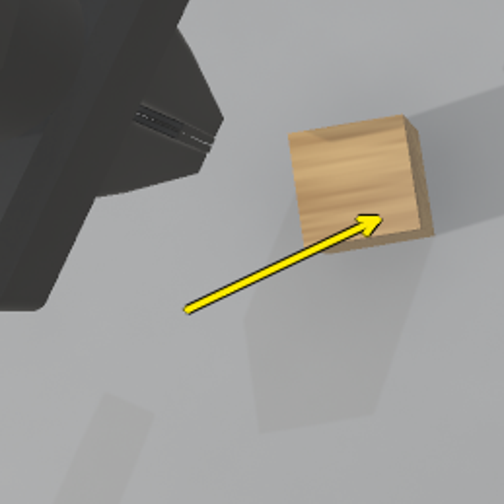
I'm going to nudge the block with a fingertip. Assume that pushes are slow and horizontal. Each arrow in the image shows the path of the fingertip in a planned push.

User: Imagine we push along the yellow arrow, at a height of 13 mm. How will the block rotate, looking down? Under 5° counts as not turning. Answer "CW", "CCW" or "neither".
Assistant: CCW

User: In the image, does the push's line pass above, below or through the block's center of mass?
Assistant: Below it

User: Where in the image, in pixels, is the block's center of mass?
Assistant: [364, 186]

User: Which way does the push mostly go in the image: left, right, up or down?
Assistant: right
